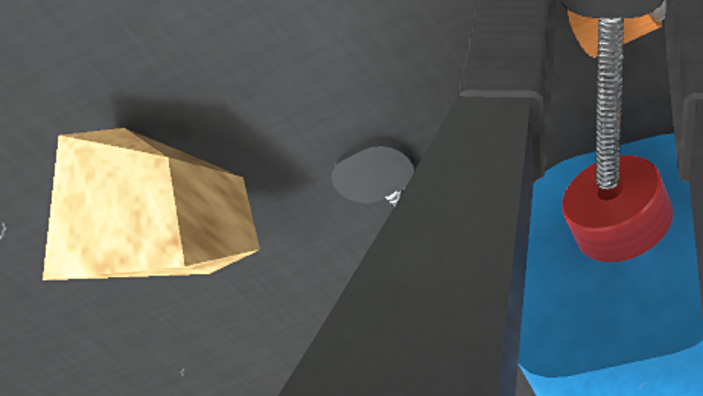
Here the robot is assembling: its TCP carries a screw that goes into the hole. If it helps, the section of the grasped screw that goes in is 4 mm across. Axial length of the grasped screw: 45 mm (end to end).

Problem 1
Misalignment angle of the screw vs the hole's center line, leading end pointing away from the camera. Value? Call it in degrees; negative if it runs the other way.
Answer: 6
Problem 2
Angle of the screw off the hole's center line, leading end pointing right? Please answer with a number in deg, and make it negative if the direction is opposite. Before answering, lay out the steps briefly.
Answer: Leading end at (607, 182)
30 mm back along its center line: (610, 34)
If it were straight, that would be at (545, 41)
The difference has a component of 61.5 px right
At about 6.6 px/mm, that's 61.5 / 6.6 = 9.3 mm
Its back end leans asin(9.3 / 30) = 18° that way, so its leading end points left
Answer: -18
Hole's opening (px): (610, 190)
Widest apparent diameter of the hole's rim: 27 px
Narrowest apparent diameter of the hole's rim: 18 px
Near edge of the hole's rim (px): (613, 198)
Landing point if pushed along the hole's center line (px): (610, 189)
